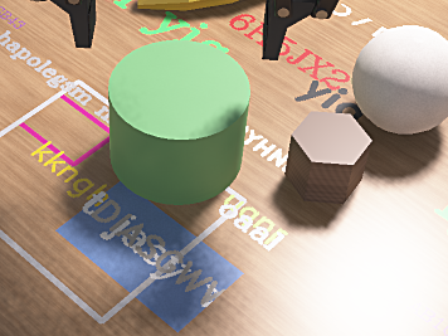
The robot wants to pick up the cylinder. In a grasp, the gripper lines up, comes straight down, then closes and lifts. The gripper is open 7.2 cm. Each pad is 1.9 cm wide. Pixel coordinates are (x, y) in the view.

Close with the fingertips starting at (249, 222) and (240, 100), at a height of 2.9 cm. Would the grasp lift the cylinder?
No
